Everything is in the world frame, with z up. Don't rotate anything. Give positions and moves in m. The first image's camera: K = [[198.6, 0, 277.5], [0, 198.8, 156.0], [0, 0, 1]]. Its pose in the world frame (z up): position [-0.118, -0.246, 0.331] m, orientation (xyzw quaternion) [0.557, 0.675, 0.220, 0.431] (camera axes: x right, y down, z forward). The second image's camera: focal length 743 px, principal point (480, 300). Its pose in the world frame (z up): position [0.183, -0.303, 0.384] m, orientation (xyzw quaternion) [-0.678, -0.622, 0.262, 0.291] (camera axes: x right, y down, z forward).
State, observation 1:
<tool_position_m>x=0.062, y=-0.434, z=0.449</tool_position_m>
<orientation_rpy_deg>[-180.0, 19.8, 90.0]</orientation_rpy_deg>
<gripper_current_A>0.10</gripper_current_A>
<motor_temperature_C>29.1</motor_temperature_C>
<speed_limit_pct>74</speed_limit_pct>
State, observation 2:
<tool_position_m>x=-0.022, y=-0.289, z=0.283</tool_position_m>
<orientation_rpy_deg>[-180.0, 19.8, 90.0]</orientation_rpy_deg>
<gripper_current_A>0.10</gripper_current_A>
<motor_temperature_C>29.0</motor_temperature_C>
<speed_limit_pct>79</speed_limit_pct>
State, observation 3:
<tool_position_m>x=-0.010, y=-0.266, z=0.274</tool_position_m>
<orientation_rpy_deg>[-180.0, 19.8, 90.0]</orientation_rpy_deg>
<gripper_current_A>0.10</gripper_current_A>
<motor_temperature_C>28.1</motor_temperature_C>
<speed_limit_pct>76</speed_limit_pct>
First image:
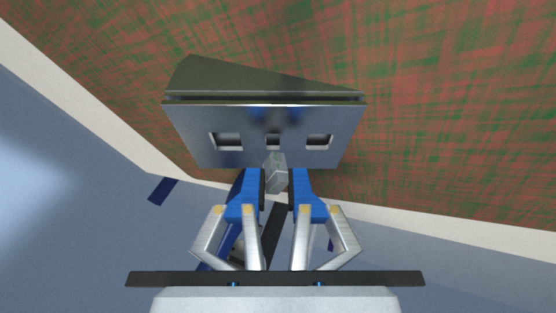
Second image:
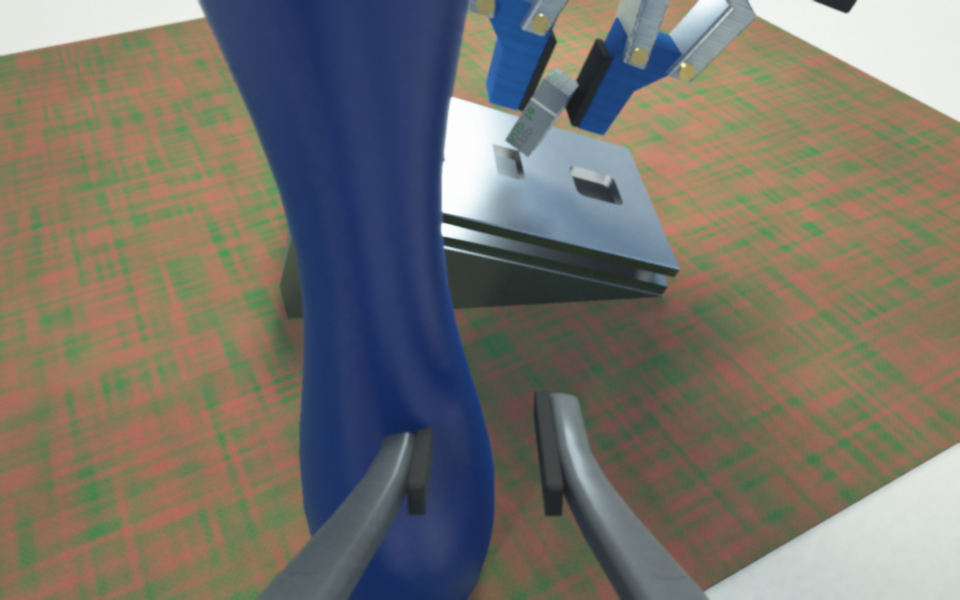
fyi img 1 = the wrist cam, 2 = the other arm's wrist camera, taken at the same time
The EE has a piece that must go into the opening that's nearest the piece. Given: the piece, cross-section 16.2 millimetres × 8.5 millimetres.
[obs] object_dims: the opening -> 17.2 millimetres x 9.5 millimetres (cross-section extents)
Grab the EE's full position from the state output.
x=-0.010, y=-0.266, z=0.274
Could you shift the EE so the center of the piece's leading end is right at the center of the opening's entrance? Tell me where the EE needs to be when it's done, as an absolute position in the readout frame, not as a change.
x=-0.015, y=-0.270, z=0.264
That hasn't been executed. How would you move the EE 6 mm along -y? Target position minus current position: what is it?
x=0.000, y=-0.006, z=0.000
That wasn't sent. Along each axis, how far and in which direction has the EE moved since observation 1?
x=-0.072, y=0.168, z=-0.175
